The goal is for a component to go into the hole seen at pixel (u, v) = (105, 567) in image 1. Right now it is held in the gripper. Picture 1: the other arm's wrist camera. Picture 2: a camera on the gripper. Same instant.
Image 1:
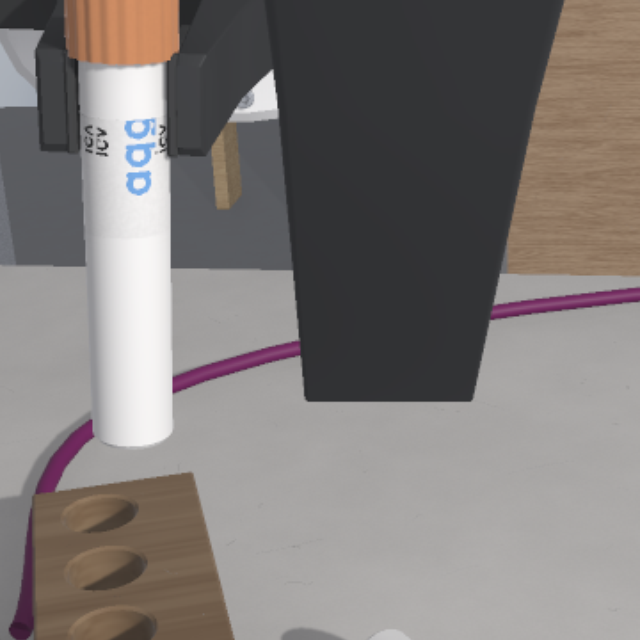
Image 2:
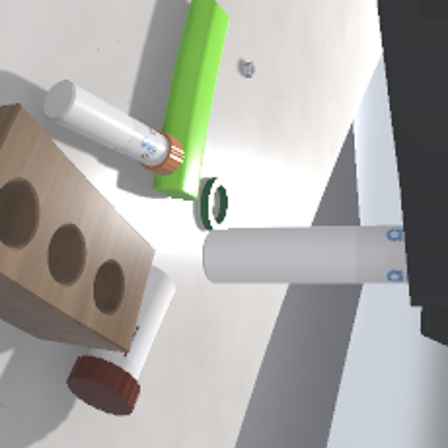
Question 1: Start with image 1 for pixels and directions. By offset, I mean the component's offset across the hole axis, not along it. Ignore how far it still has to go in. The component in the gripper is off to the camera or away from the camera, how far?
To the camera, 15.4 mm.
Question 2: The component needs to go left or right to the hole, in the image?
Left
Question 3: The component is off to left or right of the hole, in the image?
Right
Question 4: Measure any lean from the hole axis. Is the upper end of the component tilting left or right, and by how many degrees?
Right, 5 degrees
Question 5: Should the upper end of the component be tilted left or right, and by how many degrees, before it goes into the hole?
Left, 5 degrees
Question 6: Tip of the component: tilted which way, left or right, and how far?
5° to the left
